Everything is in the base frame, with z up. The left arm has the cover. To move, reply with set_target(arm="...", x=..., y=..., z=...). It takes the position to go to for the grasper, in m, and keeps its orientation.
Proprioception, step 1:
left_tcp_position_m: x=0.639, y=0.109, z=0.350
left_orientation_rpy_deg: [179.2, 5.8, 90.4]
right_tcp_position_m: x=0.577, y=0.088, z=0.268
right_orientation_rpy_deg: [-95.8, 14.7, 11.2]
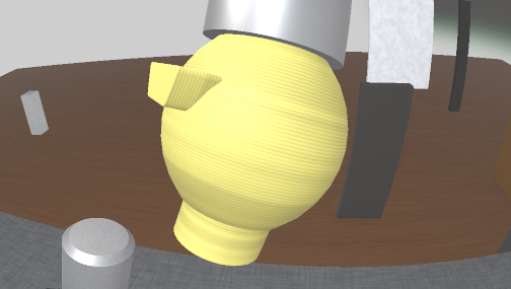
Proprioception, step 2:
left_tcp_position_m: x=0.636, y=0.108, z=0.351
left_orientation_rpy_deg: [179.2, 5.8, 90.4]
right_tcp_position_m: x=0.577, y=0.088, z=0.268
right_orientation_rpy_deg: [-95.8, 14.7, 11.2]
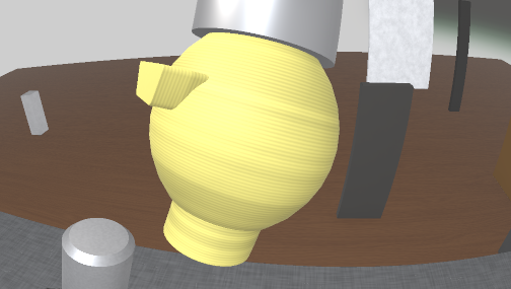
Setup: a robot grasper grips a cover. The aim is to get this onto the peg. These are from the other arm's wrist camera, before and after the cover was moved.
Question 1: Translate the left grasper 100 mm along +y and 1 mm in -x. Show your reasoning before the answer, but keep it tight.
Now at x=0.636, y=0.108, z=0.351
Move by x=-0.001, y=0.100, z=0.000
x: 0.636 - 0.001 = 0.635
y: 0.108 + 0.100 = 0.208
z: 0.351 + 0.000 = 0.351
Final answer: set_target(arm="left", x=0.635, y=0.208, z=0.351)
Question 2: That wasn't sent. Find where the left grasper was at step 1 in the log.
x=0.639, y=0.109, z=0.350
